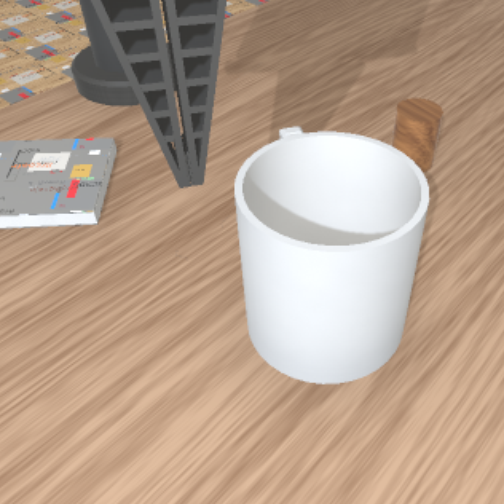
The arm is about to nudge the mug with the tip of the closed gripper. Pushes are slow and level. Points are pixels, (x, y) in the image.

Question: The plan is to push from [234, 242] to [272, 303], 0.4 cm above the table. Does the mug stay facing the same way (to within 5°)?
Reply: No.
